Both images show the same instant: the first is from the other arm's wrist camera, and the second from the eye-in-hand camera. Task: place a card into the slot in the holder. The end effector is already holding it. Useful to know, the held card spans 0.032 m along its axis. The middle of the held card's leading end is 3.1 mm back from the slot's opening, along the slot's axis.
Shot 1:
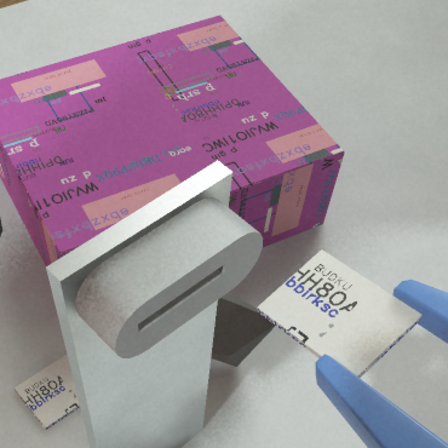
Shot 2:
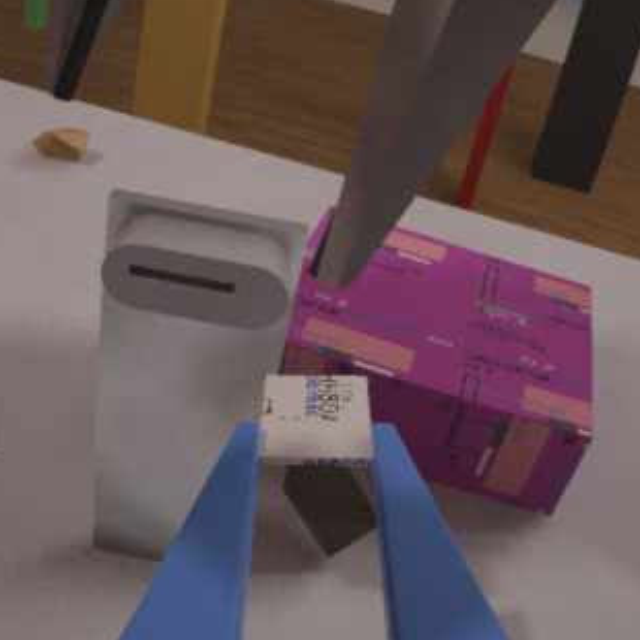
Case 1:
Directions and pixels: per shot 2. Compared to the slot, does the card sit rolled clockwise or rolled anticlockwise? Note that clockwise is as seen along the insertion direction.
anticlockwise
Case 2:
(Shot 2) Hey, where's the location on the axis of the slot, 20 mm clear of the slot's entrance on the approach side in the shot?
[166, 332]
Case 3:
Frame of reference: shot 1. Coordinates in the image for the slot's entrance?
[182, 298]
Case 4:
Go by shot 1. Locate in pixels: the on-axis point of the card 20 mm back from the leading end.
[349, 322]
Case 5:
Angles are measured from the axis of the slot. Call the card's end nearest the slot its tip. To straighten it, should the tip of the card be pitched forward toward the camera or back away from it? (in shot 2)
The tip should be pitched forward toward the camera.
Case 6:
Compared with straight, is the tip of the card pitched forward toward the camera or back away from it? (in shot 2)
The tip is pitched back away from the camera.
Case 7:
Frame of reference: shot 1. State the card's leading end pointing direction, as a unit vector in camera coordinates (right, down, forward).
[-0.64, -0.60, 0.48]
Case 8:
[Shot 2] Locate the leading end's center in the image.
[316, 379]
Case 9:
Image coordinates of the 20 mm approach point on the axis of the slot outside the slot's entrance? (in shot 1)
[246, 356]
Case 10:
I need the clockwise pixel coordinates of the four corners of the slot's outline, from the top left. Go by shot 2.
[129, 265], [235, 285], [233, 295], [128, 275]
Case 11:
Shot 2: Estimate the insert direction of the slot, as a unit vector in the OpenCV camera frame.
[-0.01, -0.46, 0.89]
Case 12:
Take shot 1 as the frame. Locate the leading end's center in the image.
[289, 280]
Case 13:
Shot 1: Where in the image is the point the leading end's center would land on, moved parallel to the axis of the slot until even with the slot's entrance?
[281, 273]
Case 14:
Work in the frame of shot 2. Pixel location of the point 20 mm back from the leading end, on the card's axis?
[315, 427]
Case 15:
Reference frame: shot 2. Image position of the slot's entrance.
[181, 280]
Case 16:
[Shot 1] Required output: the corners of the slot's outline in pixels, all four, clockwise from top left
[139, 324], [224, 265], [223, 273], [139, 332]
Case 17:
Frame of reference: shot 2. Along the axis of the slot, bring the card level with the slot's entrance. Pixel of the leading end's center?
[316, 370]
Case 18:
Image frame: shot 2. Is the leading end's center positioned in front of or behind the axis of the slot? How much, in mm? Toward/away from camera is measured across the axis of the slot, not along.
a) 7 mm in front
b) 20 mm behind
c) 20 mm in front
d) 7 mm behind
b
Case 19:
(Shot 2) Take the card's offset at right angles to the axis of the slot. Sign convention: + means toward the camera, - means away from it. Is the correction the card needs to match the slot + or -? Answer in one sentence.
The correction is +.
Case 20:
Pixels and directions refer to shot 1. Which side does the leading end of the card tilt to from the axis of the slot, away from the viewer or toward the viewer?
away
